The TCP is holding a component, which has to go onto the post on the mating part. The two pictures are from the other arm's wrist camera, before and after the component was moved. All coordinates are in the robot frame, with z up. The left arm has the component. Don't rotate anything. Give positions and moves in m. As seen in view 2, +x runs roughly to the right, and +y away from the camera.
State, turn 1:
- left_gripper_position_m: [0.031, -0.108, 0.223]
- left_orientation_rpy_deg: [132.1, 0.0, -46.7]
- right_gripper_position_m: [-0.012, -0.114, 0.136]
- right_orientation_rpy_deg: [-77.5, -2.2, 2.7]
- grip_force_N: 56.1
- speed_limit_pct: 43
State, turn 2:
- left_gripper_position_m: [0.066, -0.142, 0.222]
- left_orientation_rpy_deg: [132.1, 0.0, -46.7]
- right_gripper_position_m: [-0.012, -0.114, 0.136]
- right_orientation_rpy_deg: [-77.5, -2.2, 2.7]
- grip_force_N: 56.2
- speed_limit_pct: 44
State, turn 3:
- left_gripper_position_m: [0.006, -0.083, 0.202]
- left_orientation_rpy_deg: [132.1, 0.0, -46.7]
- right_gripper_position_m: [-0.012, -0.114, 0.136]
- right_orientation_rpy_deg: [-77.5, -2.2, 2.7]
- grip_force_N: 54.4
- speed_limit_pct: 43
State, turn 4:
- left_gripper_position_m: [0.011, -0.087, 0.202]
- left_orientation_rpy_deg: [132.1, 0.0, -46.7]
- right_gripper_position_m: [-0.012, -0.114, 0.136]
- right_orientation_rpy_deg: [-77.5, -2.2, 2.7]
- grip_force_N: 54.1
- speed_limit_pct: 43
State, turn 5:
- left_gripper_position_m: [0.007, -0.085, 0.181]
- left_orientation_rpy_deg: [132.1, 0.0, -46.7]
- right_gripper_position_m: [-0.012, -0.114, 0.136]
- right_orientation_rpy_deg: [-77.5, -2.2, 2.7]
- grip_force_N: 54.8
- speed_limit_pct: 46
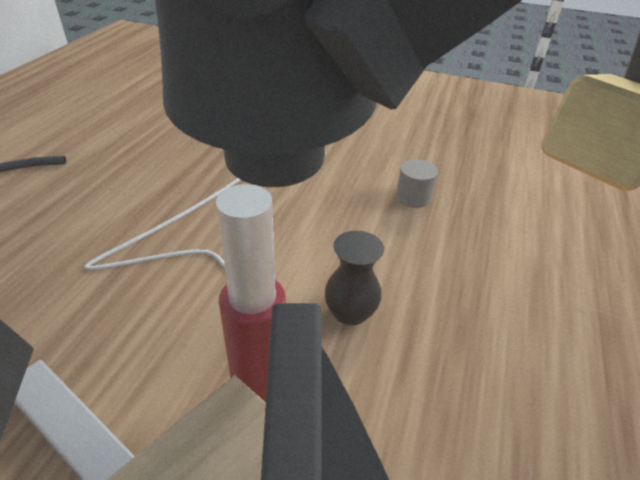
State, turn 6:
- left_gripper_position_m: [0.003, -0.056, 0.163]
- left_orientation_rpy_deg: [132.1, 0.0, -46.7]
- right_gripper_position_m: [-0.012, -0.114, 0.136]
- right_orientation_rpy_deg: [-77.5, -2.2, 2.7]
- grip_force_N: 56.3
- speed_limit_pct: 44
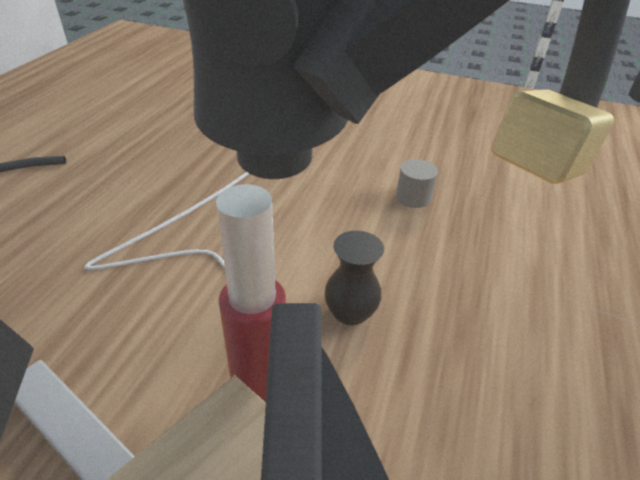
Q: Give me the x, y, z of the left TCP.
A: [0.003, -0.056, 0.163]
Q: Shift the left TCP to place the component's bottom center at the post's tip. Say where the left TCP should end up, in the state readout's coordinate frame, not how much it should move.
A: [-0.005, -0.064, 0.153]
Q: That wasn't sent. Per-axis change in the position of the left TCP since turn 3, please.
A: [-0.003, 0.027, -0.039]
